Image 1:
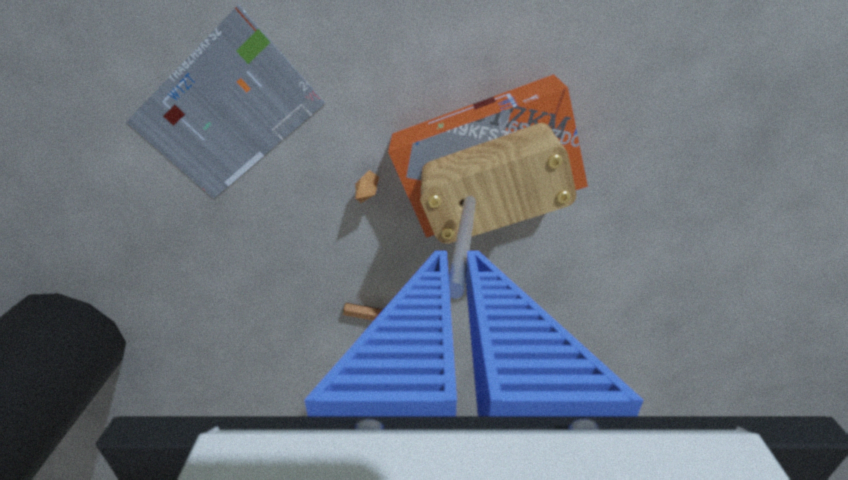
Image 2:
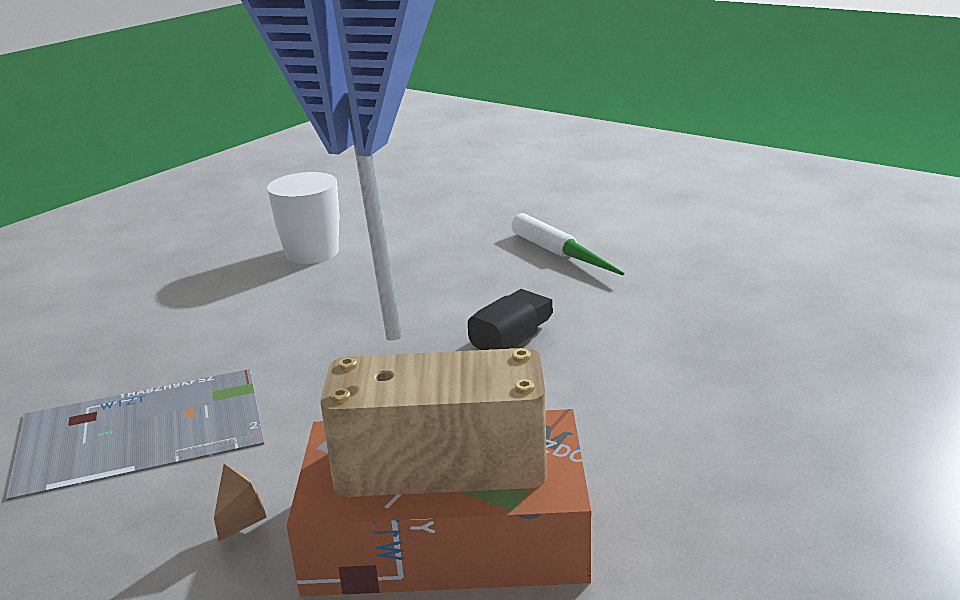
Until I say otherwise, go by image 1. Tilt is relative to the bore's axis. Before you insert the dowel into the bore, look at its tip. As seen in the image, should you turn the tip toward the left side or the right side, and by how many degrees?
The left side, 6 degrees

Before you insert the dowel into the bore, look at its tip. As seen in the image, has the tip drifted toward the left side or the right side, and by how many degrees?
The right side, 6 degrees

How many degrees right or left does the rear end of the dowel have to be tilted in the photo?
6° right.

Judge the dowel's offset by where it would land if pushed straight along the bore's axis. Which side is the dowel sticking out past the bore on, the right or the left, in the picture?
right

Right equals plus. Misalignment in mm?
2 mm

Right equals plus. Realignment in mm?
-2 mm

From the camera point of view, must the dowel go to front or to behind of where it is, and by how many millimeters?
To behind, 6 mm

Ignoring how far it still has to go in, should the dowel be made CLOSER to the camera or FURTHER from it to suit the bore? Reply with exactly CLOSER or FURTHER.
FURTHER

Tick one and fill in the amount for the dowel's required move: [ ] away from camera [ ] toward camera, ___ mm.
Away from camera, 6 mm

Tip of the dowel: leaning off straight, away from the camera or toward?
Away

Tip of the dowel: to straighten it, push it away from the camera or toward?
Toward

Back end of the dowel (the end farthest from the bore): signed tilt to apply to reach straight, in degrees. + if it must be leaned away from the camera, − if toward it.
9°
